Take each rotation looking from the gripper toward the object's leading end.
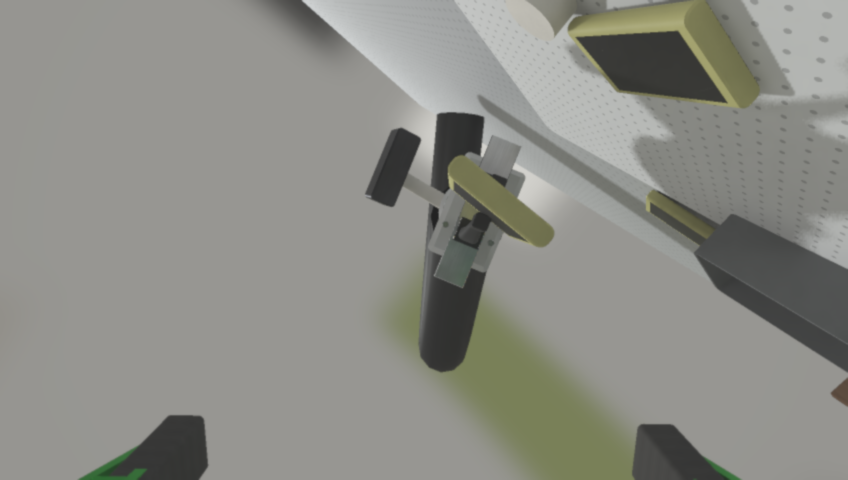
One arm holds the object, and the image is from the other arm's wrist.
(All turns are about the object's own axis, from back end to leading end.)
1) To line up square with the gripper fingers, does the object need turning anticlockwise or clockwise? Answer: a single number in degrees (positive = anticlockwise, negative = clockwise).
-17
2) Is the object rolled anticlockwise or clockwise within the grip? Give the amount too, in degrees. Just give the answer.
Anticlockwise, 17°
